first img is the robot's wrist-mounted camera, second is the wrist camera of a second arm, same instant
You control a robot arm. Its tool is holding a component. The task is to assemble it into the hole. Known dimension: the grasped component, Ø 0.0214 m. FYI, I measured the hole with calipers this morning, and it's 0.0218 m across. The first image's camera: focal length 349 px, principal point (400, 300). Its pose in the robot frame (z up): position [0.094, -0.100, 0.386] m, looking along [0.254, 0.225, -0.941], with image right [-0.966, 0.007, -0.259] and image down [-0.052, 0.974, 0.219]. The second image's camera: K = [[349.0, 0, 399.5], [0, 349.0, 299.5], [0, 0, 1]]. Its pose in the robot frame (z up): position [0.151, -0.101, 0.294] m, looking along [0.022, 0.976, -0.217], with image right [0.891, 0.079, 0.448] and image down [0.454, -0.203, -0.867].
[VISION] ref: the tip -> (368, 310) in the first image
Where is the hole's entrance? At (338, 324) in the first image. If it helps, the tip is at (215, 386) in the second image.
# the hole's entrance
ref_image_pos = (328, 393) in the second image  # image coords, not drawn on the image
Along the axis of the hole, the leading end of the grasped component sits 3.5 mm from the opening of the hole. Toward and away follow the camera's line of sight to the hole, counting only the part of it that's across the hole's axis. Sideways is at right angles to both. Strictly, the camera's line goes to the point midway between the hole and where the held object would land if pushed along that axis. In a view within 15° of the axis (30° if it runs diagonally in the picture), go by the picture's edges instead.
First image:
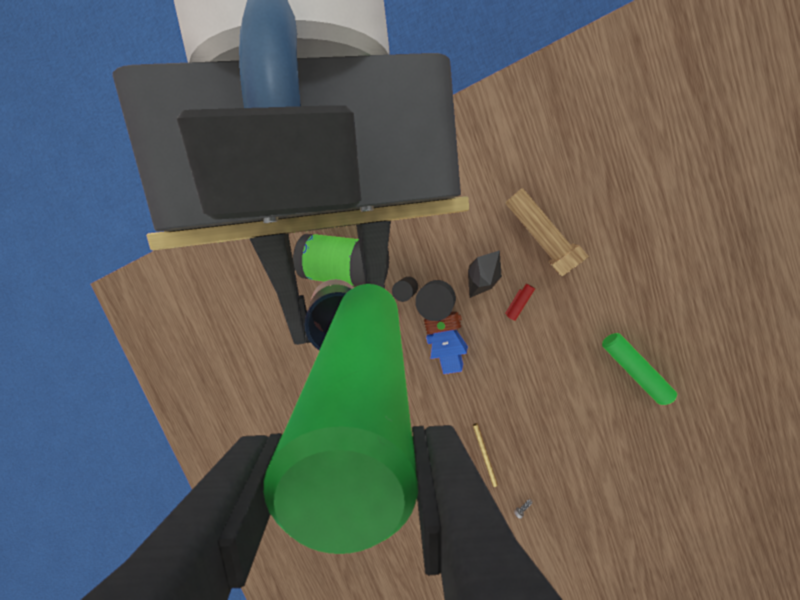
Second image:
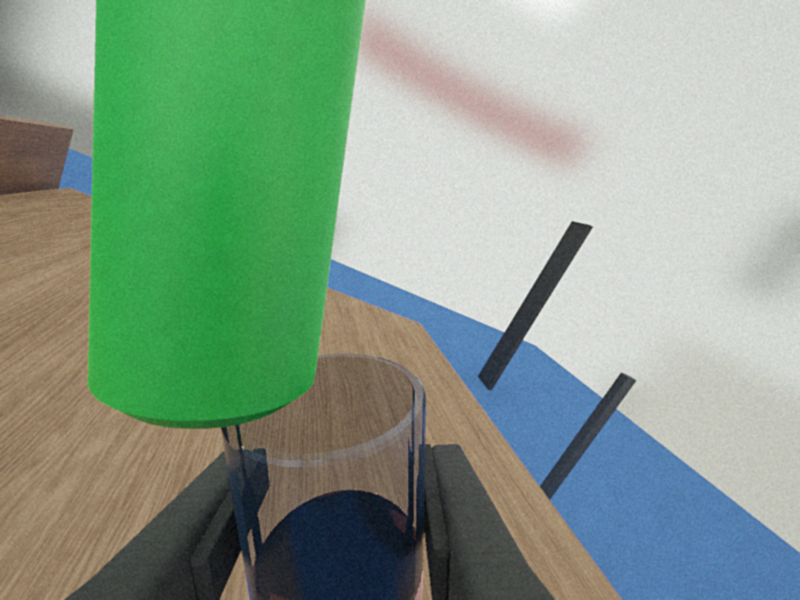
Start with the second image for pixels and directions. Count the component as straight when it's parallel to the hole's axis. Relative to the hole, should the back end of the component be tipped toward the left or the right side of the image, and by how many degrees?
Toward the left side, 11 degrees
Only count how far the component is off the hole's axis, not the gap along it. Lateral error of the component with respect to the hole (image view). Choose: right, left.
Left
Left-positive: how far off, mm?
12.4 mm
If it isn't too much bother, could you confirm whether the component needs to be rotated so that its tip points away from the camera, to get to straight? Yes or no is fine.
Yes
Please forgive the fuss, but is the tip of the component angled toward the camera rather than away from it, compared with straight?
Yes
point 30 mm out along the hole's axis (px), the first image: (341, 346)
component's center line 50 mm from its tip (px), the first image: (359, 376)
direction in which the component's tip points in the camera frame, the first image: [-0.04, -0.27, 0.96]
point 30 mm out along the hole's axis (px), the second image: (311, 133)
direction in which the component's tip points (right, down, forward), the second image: [-0.17, 0.97, 0.16]
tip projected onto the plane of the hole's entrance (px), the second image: (219, 413)
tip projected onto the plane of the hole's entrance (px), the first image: (367, 309)
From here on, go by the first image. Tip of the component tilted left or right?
Right
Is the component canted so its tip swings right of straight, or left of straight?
Right
